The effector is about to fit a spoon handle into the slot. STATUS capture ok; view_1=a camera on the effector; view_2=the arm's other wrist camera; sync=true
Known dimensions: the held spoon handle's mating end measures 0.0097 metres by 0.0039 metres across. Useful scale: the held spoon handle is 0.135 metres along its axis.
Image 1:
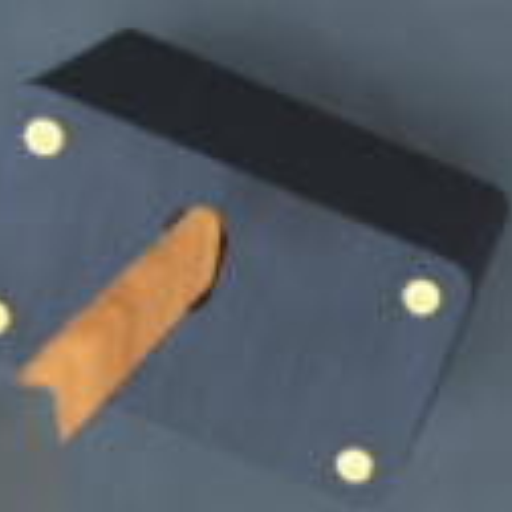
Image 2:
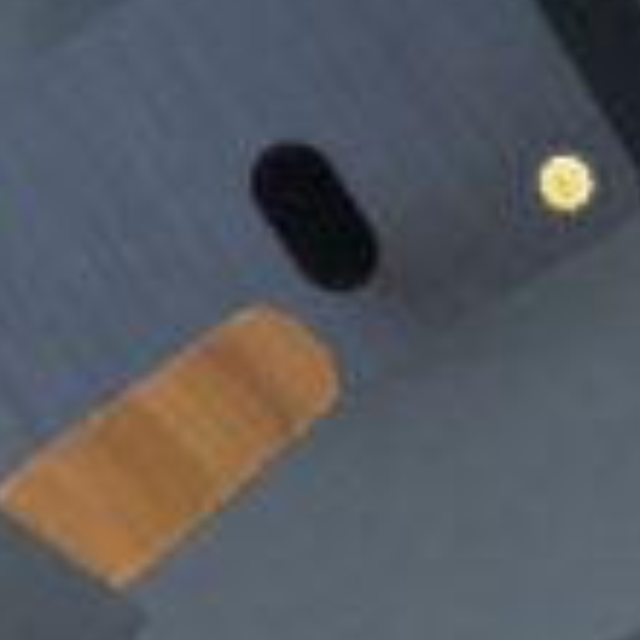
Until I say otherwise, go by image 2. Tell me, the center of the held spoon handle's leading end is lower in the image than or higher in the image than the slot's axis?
Lower

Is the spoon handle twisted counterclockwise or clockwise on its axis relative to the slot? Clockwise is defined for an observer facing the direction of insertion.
Counterclockwise

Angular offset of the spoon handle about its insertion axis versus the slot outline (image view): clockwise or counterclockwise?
counterclockwise

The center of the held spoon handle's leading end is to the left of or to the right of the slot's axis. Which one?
Right

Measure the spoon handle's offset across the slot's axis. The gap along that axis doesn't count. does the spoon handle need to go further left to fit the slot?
yes

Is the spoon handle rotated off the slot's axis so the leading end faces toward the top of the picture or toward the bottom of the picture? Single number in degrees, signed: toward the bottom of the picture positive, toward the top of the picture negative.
0

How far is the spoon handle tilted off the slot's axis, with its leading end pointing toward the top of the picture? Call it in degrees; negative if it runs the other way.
0
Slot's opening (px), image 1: [188, 261]
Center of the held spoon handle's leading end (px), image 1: [208, 238]
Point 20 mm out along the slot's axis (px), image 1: [137, 313]
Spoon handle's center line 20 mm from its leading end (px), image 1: [156, 291]
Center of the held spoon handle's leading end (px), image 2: [302, 346]
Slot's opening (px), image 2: [315, 218]
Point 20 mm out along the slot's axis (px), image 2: [240, 265]
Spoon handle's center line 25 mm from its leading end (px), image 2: [201, 424]
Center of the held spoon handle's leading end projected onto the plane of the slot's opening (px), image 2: [338, 317]
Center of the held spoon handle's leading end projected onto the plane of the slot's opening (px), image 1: [232, 214]
